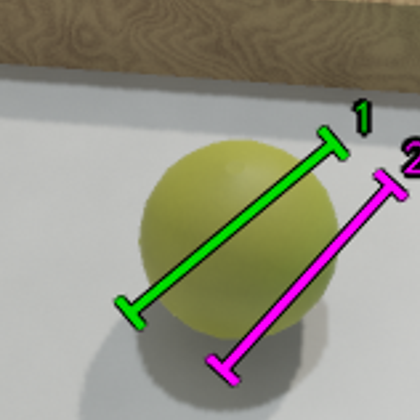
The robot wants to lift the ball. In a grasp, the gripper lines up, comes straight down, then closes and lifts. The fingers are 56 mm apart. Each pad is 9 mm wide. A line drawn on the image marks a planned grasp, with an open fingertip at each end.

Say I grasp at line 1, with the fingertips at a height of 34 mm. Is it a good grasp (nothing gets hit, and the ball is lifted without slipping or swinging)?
No.
